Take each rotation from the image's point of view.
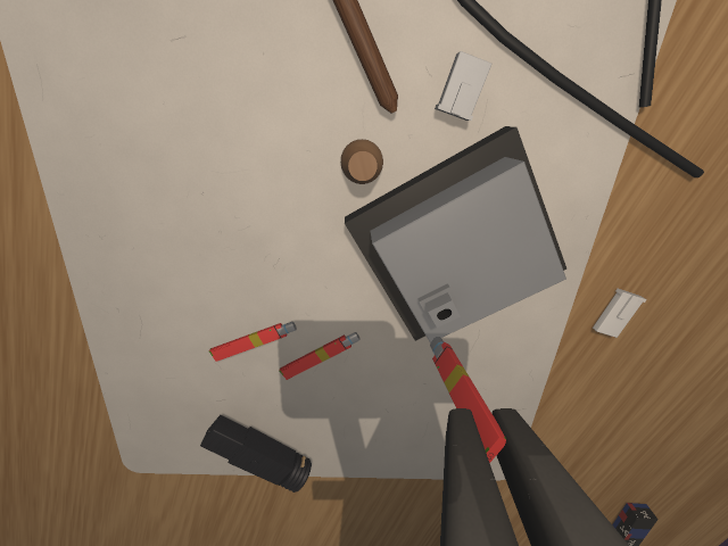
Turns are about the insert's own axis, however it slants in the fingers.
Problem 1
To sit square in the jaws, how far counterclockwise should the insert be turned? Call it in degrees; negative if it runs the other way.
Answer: 30
